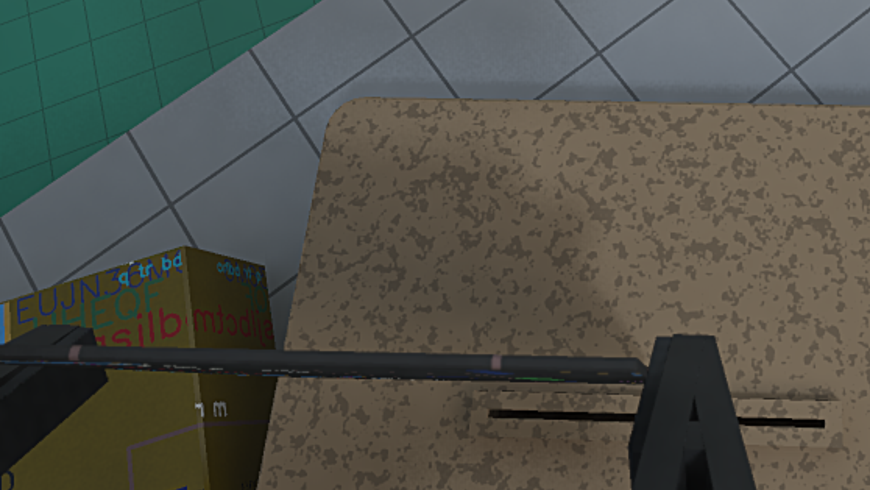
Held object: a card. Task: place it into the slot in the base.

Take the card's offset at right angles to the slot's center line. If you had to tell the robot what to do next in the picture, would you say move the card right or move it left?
I'd say move it right.
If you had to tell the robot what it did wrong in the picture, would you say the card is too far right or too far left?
I'd say it's too far left.
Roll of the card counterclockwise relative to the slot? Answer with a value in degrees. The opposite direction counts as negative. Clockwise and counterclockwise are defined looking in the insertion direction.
1
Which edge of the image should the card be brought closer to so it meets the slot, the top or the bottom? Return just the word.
bottom
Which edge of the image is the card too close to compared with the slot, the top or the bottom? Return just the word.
top
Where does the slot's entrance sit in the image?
[655, 418]
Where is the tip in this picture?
[484, 378]
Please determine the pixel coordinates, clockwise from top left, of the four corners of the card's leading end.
[313, 371], [651, 378], [651, 384], [312, 377]
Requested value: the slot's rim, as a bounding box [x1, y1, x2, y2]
[494, 409, 818, 427]
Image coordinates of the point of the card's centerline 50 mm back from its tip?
[384, 370]
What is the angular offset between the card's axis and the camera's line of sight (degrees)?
11 degrees
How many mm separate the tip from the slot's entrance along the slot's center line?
Hard to tell when looking along the axis: about 3 to 20 mm. A side view would help.
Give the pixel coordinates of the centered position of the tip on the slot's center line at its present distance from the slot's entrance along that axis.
[646, 420]
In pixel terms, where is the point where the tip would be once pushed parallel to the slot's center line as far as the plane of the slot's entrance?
[502, 379]
